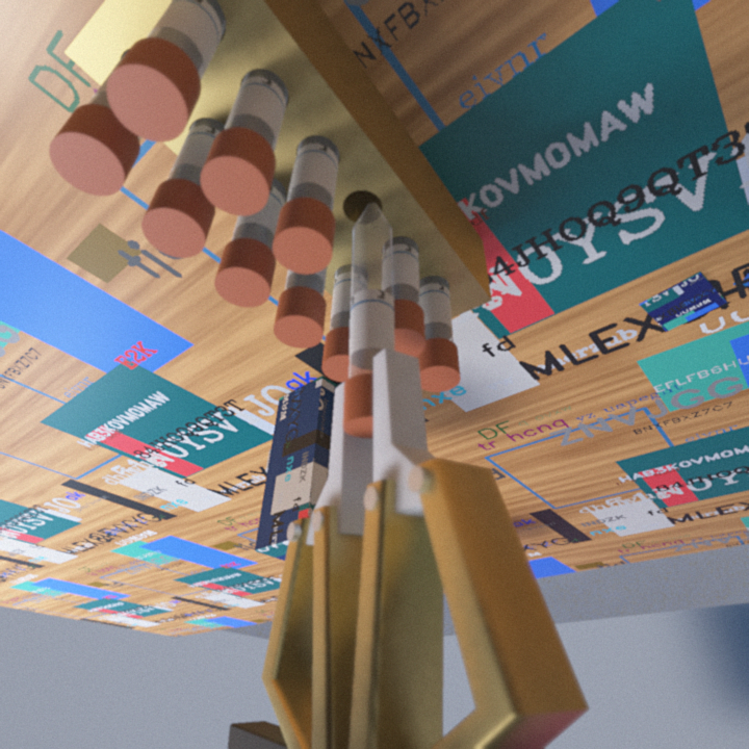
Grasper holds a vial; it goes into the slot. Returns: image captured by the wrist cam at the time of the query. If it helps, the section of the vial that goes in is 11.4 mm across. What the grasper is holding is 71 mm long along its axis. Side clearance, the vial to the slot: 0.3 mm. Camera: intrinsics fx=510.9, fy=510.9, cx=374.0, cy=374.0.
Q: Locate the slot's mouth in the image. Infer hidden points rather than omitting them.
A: [362, 207]
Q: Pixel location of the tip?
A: [372, 206]
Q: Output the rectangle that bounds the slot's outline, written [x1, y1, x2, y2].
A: [342, 190, 382, 224]
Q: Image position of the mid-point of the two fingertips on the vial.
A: [374, 374]
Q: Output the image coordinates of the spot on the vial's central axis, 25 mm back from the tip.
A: [372, 272]
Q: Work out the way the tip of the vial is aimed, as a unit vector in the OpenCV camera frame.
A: [0.00, -0.88, 0.47]
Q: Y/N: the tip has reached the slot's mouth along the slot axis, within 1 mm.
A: Yes
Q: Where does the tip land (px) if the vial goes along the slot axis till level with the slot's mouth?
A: [372, 205]
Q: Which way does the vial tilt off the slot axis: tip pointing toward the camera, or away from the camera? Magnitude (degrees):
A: 8 degrees toward
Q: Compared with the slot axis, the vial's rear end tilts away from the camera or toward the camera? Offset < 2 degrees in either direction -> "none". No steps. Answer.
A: Away
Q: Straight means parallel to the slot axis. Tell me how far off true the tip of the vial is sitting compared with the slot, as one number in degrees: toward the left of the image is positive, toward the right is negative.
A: 2°
